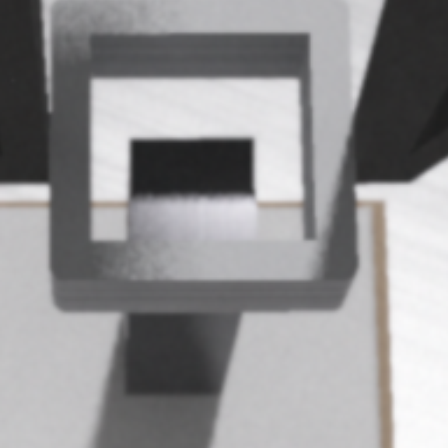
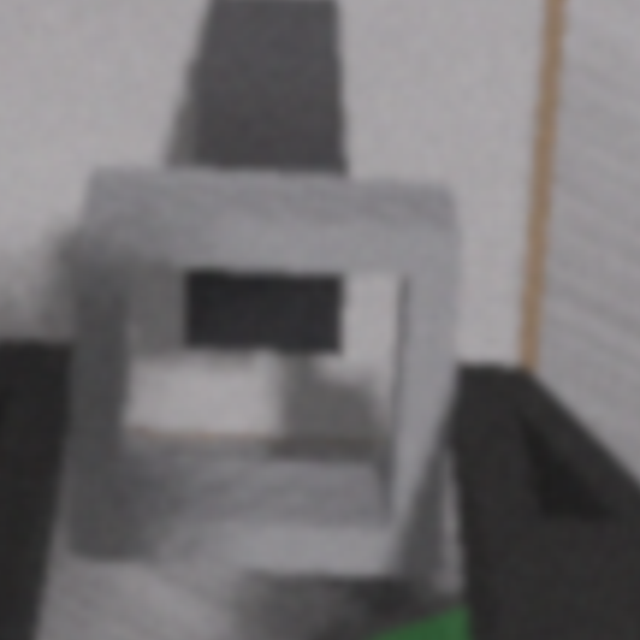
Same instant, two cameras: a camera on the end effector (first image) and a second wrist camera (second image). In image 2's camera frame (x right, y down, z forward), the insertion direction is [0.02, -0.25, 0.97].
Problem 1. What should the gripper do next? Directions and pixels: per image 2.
It's lined up and straight, so slide it straight on.
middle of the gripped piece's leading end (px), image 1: (196, 176)
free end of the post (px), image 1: (192, 196)
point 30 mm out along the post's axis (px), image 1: (214, 31)
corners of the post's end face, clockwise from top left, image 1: (128, 137), (254, 136), (257, 256), (129, 256)
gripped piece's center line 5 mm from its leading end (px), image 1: (199, 151)
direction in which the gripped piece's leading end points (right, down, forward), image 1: [0.00, 0.22, 0.98]
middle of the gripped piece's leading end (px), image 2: (263, 340)
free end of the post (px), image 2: (265, 279)
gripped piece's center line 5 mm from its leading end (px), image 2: (262, 376)
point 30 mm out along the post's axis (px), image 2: (260, 508)
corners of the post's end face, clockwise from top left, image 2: (188, 200), (351, 208), (342, 357), (182, 349)
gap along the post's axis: 7.1 mm
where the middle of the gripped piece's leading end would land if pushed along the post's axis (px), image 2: (264, 293)
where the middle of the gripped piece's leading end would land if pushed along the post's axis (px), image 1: (192, 208)
